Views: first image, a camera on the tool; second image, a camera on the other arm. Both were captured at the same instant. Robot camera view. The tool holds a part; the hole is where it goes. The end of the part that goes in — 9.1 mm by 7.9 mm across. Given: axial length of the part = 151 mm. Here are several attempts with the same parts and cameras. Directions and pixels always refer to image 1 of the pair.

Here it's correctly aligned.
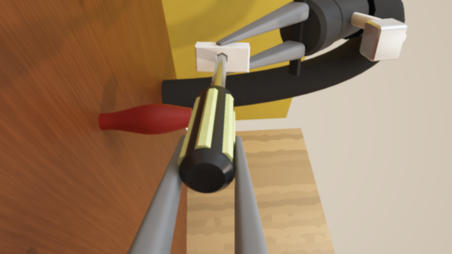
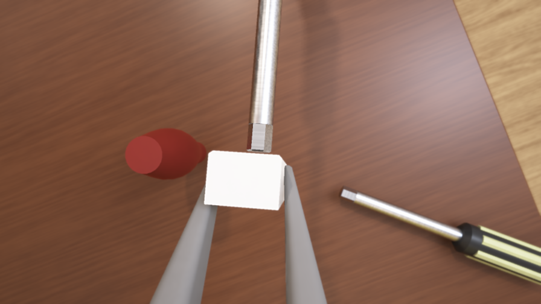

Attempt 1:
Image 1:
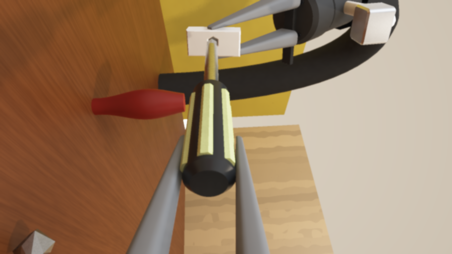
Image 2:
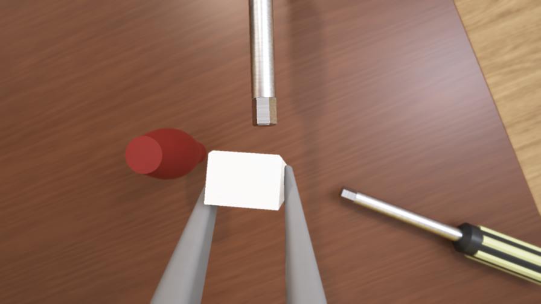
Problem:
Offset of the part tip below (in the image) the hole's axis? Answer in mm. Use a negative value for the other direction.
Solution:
-1.5

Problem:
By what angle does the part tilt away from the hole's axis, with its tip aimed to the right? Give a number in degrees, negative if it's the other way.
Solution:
-3

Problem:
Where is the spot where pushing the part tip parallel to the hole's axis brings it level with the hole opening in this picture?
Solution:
[212, 40]

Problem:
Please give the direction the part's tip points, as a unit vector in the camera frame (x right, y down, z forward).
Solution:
[-0.05, -0.58, 0.81]
